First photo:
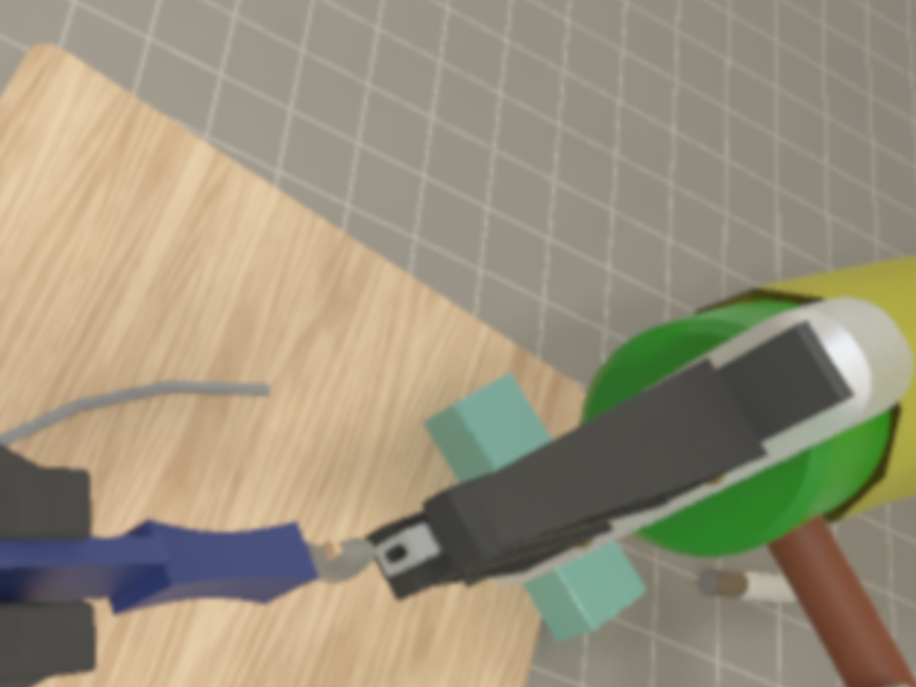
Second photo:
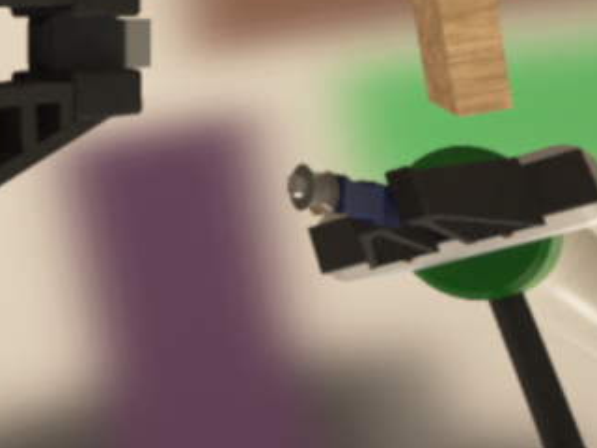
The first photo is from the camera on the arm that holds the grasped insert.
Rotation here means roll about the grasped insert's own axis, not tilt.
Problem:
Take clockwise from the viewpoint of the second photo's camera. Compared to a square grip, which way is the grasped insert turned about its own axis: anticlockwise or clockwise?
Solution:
clockwise
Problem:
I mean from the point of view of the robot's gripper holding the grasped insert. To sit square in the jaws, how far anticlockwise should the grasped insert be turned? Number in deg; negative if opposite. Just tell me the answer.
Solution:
-22
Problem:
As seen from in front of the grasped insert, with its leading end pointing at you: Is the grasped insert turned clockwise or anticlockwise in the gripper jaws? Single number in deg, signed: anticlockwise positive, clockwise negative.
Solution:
-22
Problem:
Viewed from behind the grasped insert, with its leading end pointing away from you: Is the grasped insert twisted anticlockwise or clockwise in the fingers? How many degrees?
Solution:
anticlockwise, 22°
